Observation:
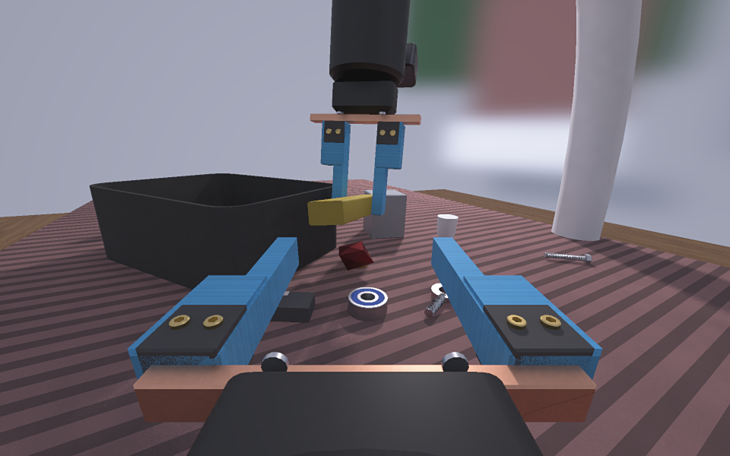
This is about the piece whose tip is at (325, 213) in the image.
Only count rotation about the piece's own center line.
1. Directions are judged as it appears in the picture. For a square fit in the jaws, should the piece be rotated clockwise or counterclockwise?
clockwise

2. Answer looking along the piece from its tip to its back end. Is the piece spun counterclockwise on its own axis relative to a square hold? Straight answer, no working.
yes

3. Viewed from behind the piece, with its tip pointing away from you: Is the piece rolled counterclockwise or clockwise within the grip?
clockwise

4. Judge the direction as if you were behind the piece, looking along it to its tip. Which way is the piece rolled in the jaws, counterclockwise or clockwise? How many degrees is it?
7° clockwise
